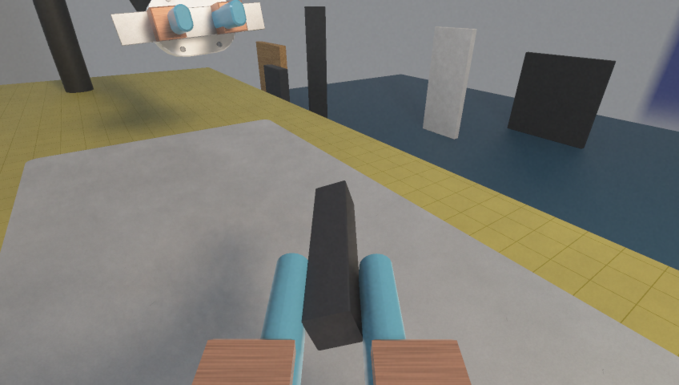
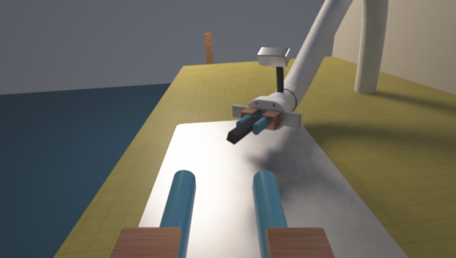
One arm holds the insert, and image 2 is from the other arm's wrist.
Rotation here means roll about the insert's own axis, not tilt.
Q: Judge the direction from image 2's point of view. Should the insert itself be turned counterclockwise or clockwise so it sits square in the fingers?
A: Counterclockwise
